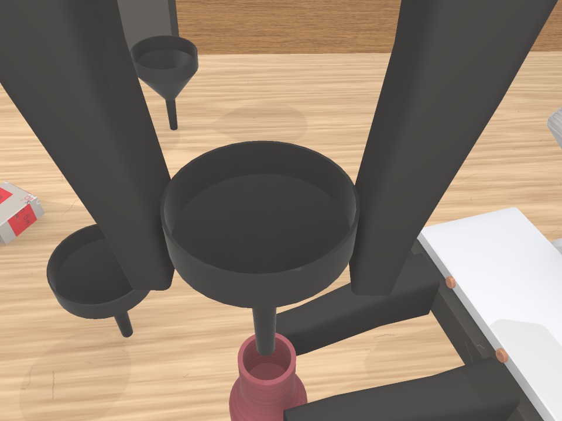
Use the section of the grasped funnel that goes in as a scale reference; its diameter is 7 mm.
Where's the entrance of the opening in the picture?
(266, 357)
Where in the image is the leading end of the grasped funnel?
(265, 347)
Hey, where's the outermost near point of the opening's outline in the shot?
(267, 380)
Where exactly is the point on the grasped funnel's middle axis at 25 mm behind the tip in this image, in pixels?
(264, 299)
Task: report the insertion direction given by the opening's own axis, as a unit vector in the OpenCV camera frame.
[0.00, 0.72, 0.70]
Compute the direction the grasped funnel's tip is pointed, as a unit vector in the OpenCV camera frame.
[0.00, 0.72, 0.70]
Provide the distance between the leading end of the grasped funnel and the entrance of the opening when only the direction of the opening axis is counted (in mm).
11
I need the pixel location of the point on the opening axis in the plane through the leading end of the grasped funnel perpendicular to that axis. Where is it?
(266, 338)
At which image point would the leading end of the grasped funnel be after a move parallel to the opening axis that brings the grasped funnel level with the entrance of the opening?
(266, 366)
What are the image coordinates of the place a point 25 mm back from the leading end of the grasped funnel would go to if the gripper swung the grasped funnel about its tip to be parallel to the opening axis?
(264, 299)
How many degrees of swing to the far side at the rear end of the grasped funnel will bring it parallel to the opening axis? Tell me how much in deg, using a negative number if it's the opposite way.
0
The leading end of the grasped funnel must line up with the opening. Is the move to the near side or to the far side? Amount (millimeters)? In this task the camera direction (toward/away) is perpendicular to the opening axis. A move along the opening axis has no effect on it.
3 mm to the far side
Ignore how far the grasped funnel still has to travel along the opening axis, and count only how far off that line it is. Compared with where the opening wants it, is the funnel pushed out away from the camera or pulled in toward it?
Pulled in
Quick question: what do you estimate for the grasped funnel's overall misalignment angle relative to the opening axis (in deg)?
0
